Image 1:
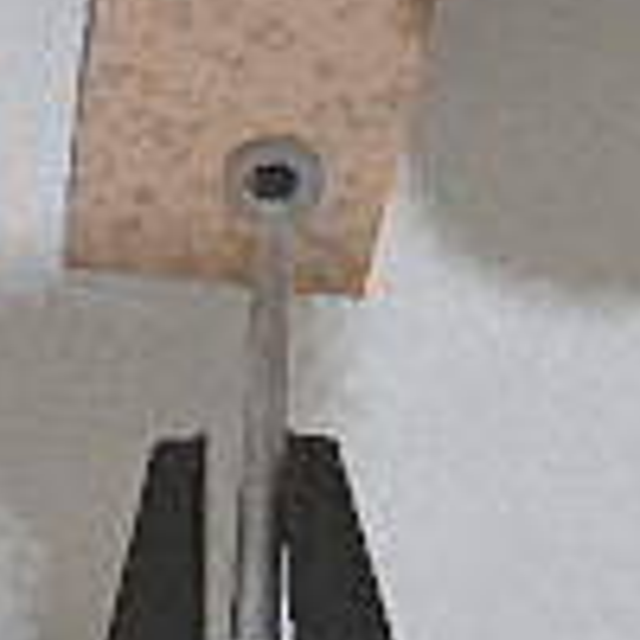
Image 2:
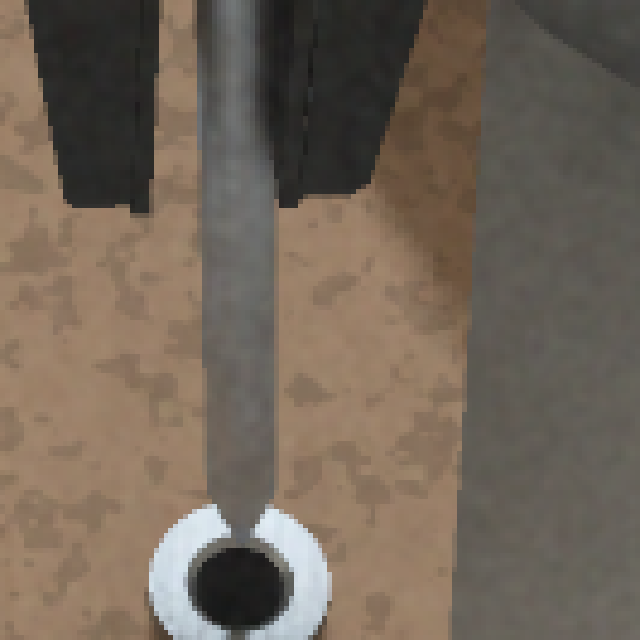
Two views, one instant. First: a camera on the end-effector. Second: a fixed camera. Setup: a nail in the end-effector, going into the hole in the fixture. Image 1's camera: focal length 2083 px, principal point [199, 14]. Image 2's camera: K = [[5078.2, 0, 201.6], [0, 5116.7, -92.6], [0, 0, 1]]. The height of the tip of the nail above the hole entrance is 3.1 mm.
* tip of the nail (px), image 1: [274, 202]
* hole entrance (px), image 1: [273, 187]
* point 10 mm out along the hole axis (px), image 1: [276, 260]
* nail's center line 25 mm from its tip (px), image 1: [266, 386]
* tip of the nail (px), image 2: [241, 540]
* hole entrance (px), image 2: [239, 583]
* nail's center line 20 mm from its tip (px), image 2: [239, 314]
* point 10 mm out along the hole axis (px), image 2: [250, 489]
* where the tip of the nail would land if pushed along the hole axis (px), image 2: [238, 568]
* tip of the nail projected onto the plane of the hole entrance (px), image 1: [273, 180]

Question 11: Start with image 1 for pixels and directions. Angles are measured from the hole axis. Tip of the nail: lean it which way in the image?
Left

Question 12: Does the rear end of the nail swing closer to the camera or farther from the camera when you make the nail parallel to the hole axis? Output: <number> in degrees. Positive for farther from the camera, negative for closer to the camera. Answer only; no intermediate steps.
4.4

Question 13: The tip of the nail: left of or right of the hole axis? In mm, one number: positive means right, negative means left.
0

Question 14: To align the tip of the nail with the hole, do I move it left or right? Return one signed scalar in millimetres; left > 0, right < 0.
0

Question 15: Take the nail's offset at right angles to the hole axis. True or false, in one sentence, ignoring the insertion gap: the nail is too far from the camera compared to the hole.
False, it is not too far from the camera.
